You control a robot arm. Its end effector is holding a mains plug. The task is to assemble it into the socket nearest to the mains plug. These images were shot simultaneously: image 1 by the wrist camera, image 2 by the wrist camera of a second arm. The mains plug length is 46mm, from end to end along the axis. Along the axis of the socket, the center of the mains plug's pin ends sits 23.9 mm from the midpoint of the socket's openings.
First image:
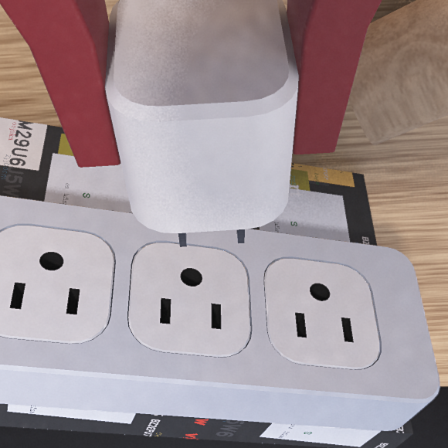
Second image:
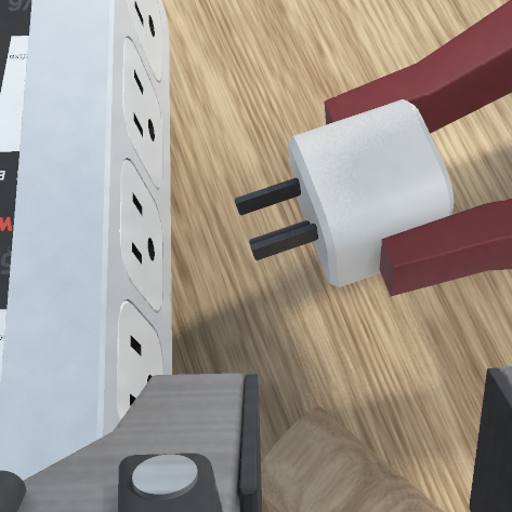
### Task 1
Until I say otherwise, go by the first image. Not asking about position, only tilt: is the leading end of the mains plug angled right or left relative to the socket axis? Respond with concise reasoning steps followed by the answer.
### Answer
Leading end at (210, 217)
30 mm back along its center line: (204, 113)
If it were straight, that would be at (243, 115)
The difference has a component of 38.0 px left
At about 5.33 px/mm, that's 38.0 / 5.33 = 7.1 mm
Its tail end leans asin(7.1 / 30) = 14° that way, so its leading end points right
Answer: right
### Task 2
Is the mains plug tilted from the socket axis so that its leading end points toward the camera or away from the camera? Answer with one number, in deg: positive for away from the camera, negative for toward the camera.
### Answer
+4
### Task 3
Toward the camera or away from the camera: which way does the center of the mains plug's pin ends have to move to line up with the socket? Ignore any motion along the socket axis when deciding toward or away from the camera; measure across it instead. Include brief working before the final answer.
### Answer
The first image: leading end at (210, 217), socket at (191, 296)
The second image: leading end at (247, 239), socket at (143, 238)
Let g be the gap along the axis, d the offset away from the first image's camera, and s the offset to the right in the first image
s ≈ -1.5 mm
In the first image it looks 18.4 mm out along the axis: 0.57 g + 0.82 d + 0.01 s = 18.4
In the second image it looks 24.4 mm out along the axis: 0.96 g + 0.19 d - 0.18 s = 24.4
Solving: g = 24.0 mm, d = 5.8 mm
Answer: toward
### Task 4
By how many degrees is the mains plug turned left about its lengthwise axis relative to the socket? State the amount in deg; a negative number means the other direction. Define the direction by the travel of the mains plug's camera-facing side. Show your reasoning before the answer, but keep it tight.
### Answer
Across its leading end, its midline runs from (179, 219) to (241, 215)
Matched to the socket, that would run from (179, 218) to (241, 216)
So it's rolled about 2° right
Answer: -2
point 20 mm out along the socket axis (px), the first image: (207, 248)
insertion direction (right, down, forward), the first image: [-0.23, 0.54, 0.81]
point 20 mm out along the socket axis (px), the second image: (227, 229)
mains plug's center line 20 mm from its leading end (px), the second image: (325, 212)
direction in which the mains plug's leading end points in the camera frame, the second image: [-0.94, 0.33, -0.04]
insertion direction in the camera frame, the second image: [-0.99, 0.10, 0.04]
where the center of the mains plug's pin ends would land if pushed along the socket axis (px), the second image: (151, 249)
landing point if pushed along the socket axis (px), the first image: (191, 276)
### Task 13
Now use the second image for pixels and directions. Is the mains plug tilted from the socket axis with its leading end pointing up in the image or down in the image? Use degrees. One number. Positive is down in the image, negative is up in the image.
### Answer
+13
